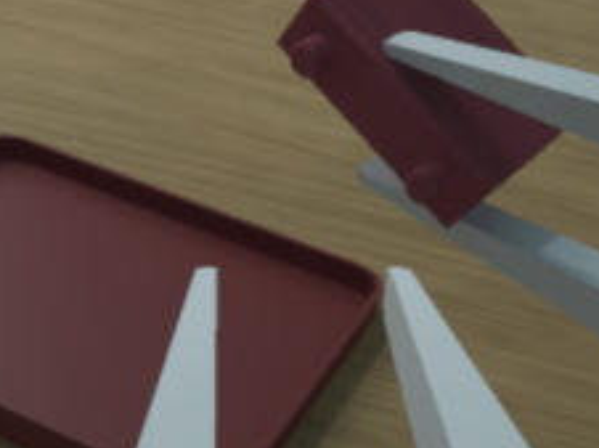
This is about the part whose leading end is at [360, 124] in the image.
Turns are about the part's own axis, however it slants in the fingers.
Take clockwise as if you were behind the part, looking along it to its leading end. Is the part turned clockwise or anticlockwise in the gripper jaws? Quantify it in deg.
anticlockwise, 27 degrees
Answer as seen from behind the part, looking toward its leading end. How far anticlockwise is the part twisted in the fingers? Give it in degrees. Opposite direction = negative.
+27
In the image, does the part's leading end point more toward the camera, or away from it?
toward
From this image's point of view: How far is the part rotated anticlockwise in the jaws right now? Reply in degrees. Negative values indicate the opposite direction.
-27
